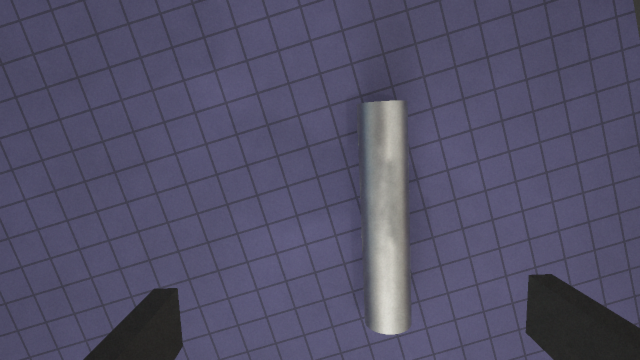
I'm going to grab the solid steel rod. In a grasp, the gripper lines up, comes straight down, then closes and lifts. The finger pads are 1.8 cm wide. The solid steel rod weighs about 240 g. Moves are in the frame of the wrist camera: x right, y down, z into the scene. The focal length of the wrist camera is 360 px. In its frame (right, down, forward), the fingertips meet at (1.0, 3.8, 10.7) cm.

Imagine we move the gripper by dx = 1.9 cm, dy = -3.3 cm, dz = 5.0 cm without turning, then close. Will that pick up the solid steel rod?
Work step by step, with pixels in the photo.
Open fingertips: (270, 195) and (504, 187)
Their height above the table: 0.5 cm
Way in: clear.
The fingers overlap it by 1.5 cm from their tips.
Width at the pads: 2.0 cm
Once gripped, the pads press on it head-on.
Weight: about 240 g
Center of mass: (385, 216), 1.0 cm horizontally from the middle of where it's gripped
The pads can hold that.
Answer: Yes

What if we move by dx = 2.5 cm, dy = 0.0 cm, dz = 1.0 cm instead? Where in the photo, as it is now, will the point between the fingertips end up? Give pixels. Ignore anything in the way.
(428, 298)
